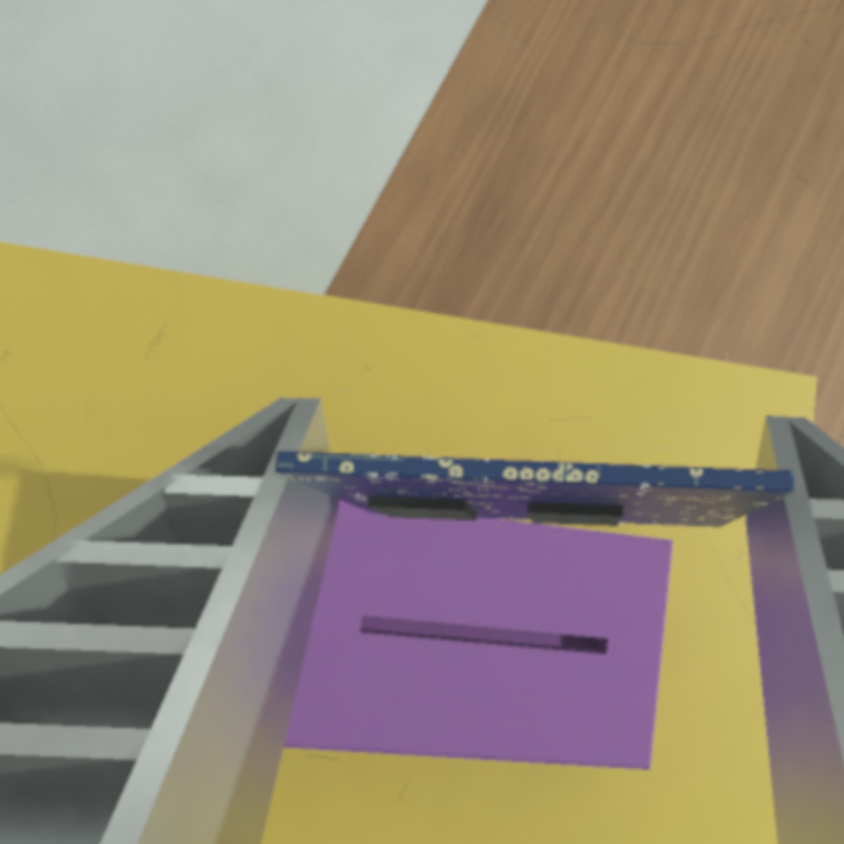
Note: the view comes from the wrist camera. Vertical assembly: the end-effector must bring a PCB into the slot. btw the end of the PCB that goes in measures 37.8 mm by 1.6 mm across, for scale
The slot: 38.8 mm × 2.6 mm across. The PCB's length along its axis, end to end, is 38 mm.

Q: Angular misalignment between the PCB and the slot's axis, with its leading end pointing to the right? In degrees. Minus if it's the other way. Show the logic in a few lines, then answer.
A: Leading end at (546, 513)
30 mm back along its center line: (538, 483)
If it were straight, that would be at (633, 518)
The difference has a component of 91.7 px to the left
At about 11.89 px/mm, that's 91.7 / 11.89 = 7.7 mm
Its back end leans asin(7.7 / 30) = 15° that way, so its leading end points to the right
Final answer: +15

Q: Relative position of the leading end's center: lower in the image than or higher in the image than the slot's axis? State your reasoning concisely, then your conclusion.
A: Leading end at (546, 513), slot at (487, 635)
Gap along the axis ≈ 50.1 mm
Pushed straight in, it lands at (471, 509)
Its miss has a component of 126.8 px toward the top of the picture
Scale that way ≈ 6.57 px/mm
Offset = 126.8 / 6.57 = 19.3 mm
Final answer: Higher

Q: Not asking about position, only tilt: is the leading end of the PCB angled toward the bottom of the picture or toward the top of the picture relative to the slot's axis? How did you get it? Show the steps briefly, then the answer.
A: Leading end at (546, 513)
30 mm back along its center line: (538, 483)
If it were straight, that would be at (633, 518)
The difference has a component of 35.1 px toward the top of the picture
At about 12.46 px/mm, that's 35.1 / 12.46 = 2.8 mm
Its back end leans asin(2.8 / 30) = 5° that way, so its leading end points toward the bottom of the picture
Final answer: Down

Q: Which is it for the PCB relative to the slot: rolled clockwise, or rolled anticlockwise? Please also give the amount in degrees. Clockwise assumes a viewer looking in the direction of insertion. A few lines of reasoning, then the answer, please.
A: Across its leading end, its midline runs from (374, 506) to (719, 520)
Matched to the slot, that would run from (375, 494) to (719, 532)
So it's rolled about 4° anticlockwise
Final answer: Anticlockwise, 4°
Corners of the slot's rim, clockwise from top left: (362, 615), (608, 638), (606, 654), (359, 632)
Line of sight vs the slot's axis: 13°
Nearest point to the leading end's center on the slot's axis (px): (571, 695)
